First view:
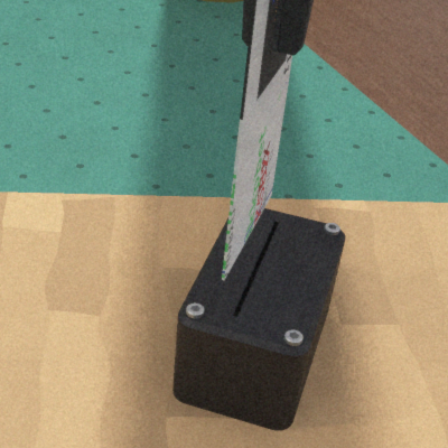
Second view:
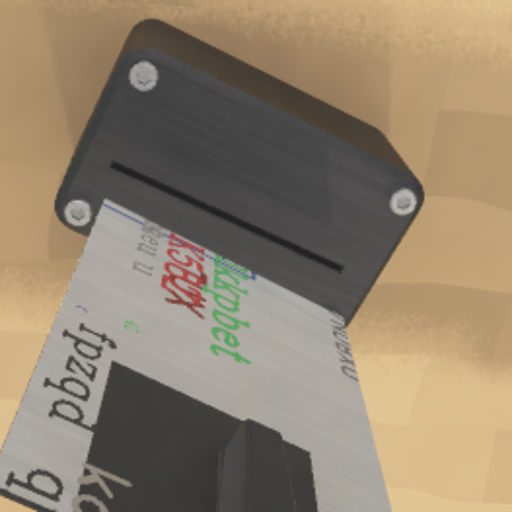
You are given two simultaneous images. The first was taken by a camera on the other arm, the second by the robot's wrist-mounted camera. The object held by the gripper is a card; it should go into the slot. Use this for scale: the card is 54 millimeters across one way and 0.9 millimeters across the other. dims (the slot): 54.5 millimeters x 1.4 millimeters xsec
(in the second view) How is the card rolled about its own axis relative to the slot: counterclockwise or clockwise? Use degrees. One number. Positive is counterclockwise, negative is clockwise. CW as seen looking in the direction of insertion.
-1.4

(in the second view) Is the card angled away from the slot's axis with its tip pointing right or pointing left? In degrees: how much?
right, 2.8°

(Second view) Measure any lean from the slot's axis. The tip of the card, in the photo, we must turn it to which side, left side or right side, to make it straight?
left

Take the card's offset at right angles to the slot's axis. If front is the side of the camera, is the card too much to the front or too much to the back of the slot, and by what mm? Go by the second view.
Too much to the back, 4.1 mm.

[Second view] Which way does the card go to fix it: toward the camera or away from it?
Toward the camera, 4.1 mm.

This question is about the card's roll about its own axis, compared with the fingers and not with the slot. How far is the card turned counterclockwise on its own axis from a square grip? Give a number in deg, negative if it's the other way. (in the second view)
0.0

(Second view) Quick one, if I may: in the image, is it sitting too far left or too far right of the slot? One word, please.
left
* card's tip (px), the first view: [248, 235]
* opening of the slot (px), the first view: [257, 264]
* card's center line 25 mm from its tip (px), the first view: [257, 168]
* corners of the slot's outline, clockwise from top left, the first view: [274, 221], [278, 222], [237, 314], [233, 312]
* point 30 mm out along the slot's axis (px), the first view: [268, 191]
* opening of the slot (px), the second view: [230, 219]
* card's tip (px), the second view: [225, 260]
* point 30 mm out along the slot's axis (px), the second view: [237, 281]
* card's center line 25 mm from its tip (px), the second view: [224, 319]
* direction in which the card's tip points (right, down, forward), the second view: [0.00, -0.34, 0.94]
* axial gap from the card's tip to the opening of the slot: 11.7 mm
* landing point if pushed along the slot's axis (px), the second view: [223, 237]
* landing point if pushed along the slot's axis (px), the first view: [244, 262]

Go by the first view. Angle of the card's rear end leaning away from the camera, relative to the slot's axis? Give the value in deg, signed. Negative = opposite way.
3.0

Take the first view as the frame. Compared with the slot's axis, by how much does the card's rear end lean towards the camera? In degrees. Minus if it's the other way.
-3.0
